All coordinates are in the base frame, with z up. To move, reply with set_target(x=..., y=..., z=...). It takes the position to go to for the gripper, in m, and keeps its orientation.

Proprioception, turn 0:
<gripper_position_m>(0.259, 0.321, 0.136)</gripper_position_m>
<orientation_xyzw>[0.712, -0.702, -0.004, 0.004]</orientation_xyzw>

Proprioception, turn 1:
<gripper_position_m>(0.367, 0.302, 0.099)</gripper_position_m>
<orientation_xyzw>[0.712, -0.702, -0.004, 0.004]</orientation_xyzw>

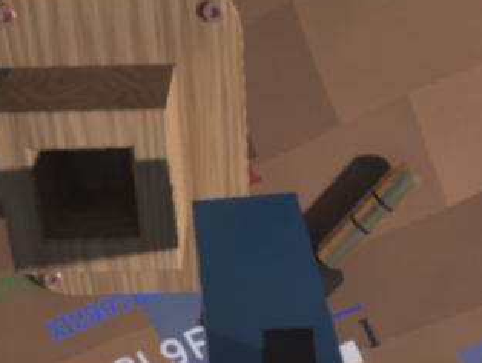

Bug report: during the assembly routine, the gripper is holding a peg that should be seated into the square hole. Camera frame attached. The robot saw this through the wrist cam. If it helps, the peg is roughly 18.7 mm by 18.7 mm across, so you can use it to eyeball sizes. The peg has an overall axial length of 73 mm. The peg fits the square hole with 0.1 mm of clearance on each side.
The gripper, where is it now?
(0.367, 0.302, 0.099)
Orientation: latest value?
[0.712, -0.702, -0.004, 0.004]
